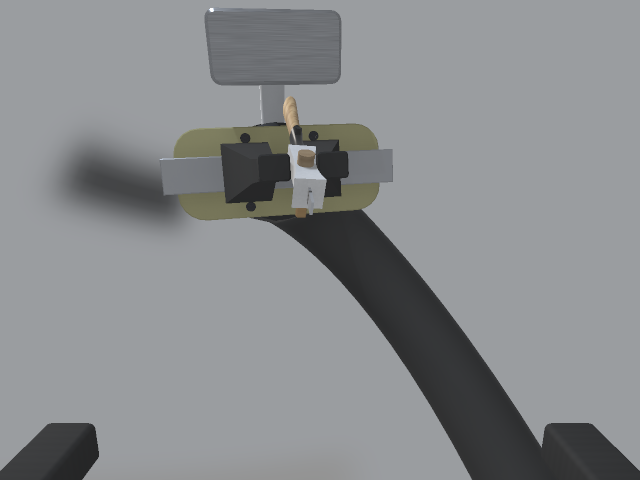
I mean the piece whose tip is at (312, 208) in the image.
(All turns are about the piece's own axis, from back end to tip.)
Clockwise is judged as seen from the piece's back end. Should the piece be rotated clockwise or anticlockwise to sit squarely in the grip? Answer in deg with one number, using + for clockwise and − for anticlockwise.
5
